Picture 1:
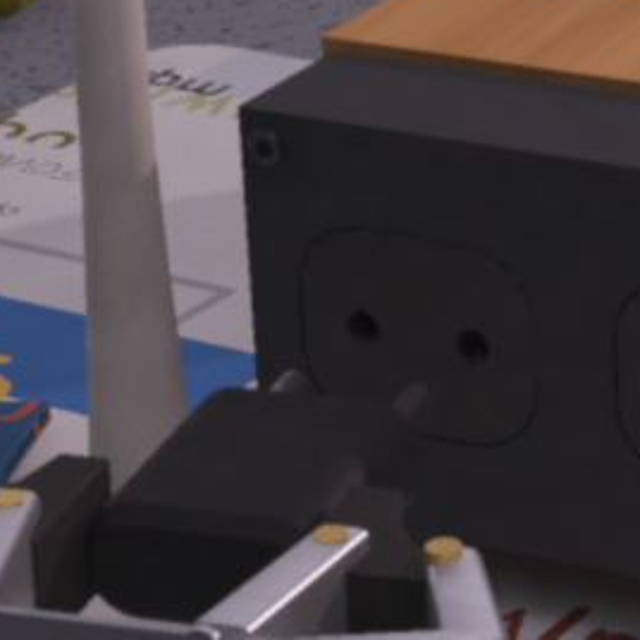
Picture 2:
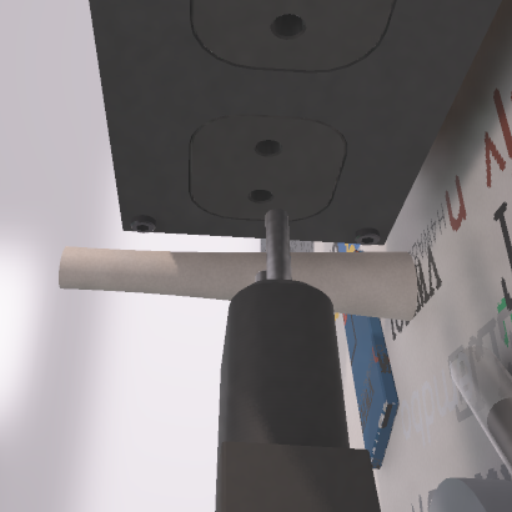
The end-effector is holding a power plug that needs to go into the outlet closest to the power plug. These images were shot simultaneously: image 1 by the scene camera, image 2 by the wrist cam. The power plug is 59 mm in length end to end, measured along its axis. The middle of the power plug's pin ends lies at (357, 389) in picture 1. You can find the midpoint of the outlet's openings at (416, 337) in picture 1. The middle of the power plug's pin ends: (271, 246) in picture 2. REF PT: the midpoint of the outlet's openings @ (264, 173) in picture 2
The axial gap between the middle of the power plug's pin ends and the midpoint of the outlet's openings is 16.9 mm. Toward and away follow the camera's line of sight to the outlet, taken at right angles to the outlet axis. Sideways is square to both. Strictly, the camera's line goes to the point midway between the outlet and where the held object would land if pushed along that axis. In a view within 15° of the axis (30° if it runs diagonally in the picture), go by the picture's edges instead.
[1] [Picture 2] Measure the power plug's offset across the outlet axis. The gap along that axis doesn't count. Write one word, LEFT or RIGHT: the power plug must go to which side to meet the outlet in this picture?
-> LEFT

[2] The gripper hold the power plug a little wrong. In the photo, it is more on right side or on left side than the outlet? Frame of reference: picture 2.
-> Right side
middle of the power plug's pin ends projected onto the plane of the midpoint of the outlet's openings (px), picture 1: (416, 345)
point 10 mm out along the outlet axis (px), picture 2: (264, 214)
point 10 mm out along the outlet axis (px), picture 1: (382, 362)
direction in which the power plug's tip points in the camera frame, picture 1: [0.20, -0.29, 0.93]
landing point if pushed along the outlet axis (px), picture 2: (270, 174)

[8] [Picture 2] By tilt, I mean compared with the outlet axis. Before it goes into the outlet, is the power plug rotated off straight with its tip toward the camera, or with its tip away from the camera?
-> It's rotated with its tip away from the camera.

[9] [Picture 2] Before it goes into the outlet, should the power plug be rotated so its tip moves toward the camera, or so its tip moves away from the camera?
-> It should be rotated so its tip moves toward the camera.
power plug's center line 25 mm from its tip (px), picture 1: (295, 463)
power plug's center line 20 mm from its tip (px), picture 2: (273, 339)
